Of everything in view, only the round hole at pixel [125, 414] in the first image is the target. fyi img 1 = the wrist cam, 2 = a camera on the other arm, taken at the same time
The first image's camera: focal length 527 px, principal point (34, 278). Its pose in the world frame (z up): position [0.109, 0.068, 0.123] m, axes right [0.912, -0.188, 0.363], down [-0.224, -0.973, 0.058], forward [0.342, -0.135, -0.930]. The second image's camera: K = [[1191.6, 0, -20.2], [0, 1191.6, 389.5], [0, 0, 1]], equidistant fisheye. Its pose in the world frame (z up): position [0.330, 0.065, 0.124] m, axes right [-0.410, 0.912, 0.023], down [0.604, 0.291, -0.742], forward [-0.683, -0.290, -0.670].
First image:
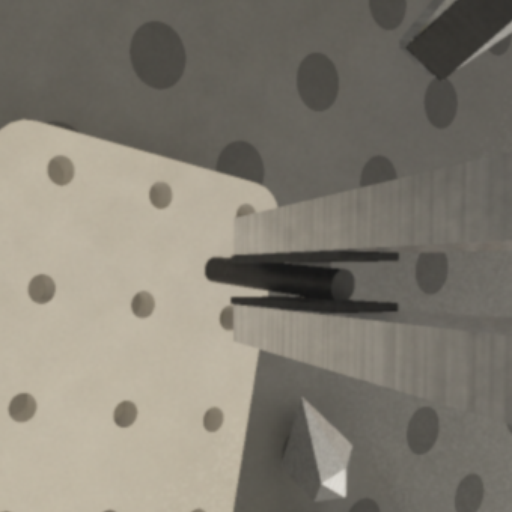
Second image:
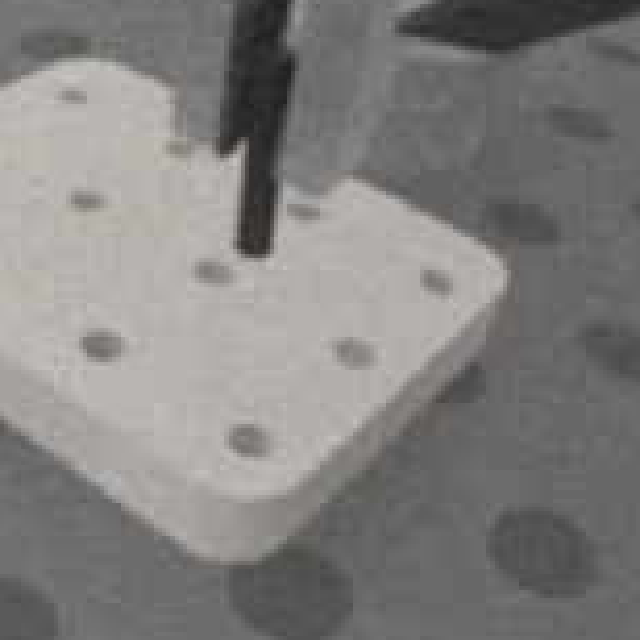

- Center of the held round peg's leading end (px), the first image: (214, 269)
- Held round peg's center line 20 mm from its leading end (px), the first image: (288, 278)
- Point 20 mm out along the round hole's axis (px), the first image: (175, 442)
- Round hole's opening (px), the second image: (87, 201)
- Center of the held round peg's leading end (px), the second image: (253, 247)
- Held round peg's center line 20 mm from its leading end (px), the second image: (267, 127)
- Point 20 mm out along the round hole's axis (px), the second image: (96, 98)
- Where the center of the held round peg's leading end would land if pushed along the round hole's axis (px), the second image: (238, 323)
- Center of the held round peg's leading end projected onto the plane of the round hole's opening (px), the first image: (176, 266)
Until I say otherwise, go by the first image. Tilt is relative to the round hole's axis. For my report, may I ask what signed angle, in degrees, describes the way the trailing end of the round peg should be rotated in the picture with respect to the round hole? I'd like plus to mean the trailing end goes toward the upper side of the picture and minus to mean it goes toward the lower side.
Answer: +2°
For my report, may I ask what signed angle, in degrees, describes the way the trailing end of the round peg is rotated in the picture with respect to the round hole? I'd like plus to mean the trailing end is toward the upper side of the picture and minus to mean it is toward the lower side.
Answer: -2°
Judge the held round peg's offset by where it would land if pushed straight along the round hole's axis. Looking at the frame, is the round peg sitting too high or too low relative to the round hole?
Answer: Too high
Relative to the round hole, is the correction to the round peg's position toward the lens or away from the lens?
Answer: Toward the lens
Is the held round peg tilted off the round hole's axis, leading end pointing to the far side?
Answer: No
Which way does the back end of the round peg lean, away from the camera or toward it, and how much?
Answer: Away from the camera, 3 degrees.
